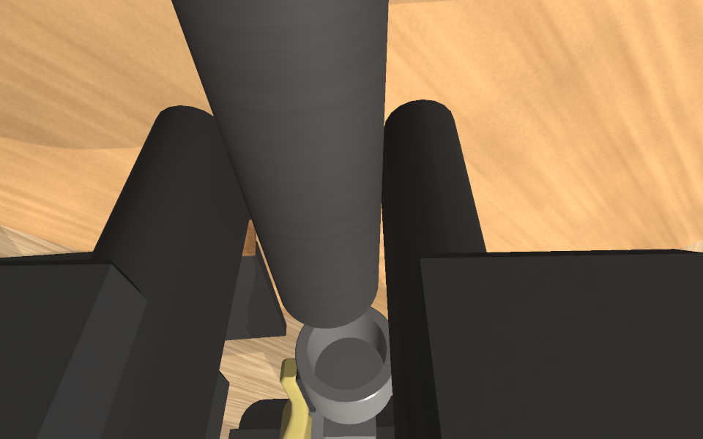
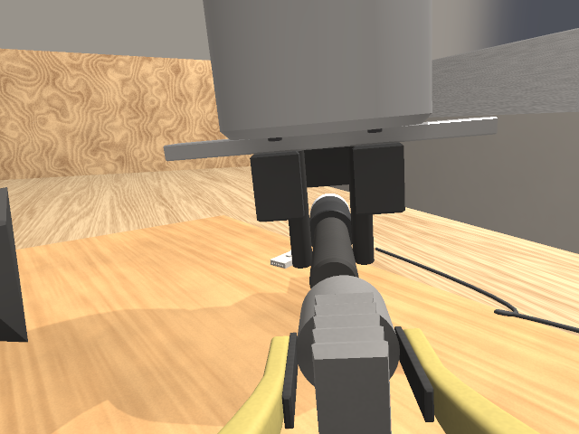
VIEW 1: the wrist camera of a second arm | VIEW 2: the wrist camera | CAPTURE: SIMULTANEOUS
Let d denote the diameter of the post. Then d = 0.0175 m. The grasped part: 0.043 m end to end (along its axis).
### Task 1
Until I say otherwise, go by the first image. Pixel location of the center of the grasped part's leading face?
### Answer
(346, 348)

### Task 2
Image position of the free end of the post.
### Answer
(329, 284)

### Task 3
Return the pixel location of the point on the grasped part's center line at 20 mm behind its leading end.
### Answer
(350, 376)

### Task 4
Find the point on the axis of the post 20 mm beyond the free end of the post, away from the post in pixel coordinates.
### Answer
(336, 330)

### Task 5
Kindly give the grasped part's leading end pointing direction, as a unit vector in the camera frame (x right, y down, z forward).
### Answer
[-0.02, -0.63, -0.77]

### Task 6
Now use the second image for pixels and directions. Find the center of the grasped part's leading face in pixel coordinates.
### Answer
(343, 315)

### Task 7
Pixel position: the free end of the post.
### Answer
(334, 282)

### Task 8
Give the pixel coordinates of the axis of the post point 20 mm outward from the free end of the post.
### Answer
(335, 307)

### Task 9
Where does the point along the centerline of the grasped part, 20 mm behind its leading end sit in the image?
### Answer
(347, 355)

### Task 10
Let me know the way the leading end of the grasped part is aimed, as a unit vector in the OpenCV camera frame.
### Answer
[0.07, -0.22, 0.97]

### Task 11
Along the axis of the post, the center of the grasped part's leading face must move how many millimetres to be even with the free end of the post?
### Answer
27.2 mm

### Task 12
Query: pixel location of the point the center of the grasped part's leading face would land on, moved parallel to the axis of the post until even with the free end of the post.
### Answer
(339, 279)

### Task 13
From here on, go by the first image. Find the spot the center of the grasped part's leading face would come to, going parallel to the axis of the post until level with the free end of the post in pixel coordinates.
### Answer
(340, 289)

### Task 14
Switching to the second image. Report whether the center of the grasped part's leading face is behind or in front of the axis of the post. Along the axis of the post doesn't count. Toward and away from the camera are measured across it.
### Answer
In front
